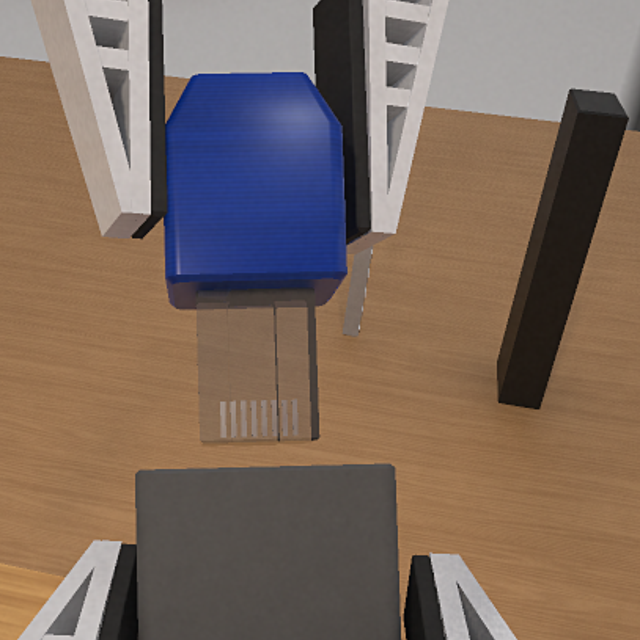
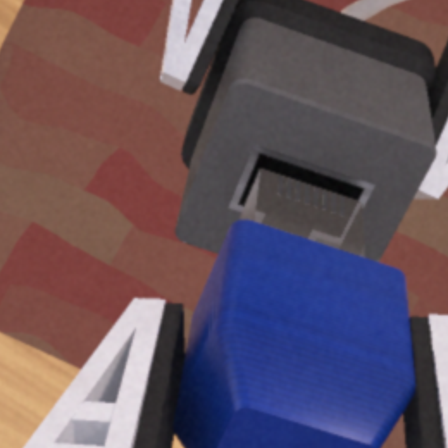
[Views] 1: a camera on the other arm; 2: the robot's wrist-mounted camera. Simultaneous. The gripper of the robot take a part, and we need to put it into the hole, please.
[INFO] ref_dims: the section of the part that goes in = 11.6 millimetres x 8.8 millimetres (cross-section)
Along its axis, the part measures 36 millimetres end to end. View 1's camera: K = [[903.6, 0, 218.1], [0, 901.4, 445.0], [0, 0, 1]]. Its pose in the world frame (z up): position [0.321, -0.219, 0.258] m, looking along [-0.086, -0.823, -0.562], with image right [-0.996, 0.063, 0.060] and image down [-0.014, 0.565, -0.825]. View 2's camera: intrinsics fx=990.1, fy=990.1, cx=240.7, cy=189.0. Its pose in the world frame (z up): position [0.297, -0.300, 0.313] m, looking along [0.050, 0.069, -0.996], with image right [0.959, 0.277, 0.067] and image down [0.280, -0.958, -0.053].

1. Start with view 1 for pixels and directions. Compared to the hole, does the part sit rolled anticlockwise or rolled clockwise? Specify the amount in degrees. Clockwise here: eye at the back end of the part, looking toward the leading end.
0°
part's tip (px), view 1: (257, 443)
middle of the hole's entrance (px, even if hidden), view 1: (258, 469)
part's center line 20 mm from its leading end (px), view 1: (251, 246)
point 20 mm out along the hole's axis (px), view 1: (253, 272)
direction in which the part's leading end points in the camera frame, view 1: [0.03, 1.00, -0.05]
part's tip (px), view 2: (300, 208)
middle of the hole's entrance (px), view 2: (300, 196)
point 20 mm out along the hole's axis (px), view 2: (294, 314)
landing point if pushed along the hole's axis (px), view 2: (301, 194)
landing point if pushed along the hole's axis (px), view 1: (258, 469)

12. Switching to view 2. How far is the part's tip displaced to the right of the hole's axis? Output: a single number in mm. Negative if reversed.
0.1

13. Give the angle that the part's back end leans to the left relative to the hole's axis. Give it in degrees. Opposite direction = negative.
0

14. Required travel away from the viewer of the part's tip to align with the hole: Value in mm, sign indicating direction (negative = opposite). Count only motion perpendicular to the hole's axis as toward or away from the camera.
0.2
